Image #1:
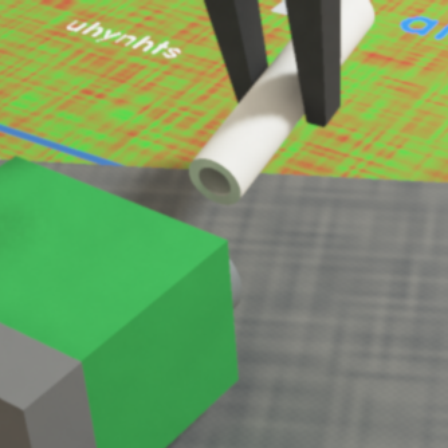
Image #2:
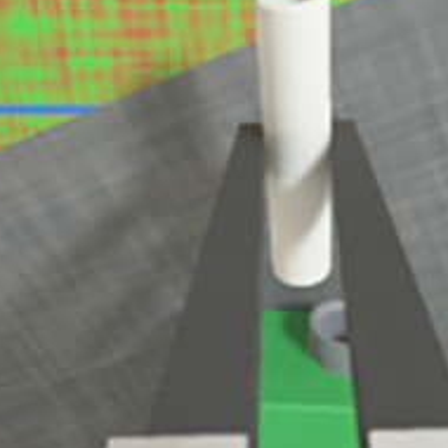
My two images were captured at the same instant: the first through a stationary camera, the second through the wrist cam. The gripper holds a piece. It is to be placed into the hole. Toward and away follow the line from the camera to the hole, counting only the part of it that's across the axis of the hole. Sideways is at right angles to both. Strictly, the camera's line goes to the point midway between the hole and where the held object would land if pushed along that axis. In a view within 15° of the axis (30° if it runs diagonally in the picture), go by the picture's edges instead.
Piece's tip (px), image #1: [214, 181]
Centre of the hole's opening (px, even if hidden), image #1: [205, 273]
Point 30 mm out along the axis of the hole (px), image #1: [283, 208]
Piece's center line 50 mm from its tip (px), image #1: [313, 56]
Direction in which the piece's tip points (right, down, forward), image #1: [-0.48, 0.70, -0.53]
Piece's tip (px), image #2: [301, 264]
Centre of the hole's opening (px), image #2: [346, 322]
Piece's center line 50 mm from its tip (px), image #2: [295, 90]
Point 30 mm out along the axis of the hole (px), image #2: [358, 227]
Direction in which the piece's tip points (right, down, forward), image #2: [0.04, 0.83, 0.56]
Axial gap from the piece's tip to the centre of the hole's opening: 22.5 mm
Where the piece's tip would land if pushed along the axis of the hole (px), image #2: [295, 336]
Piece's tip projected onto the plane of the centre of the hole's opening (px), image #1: [153, 228]

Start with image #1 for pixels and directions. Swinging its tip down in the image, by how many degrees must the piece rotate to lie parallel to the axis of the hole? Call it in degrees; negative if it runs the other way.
-11

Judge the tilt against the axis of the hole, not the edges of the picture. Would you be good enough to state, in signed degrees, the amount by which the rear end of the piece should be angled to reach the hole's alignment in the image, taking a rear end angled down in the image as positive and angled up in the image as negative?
+11°

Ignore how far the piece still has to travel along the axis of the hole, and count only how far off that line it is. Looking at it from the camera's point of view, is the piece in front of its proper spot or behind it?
behind

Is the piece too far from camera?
Yes
